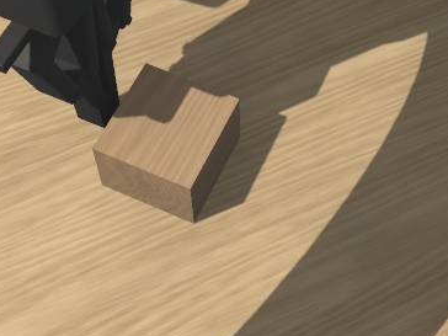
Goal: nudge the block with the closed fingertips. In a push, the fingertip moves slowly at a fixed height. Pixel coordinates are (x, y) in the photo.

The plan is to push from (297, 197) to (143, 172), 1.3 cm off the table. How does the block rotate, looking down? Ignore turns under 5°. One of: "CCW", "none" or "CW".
CW
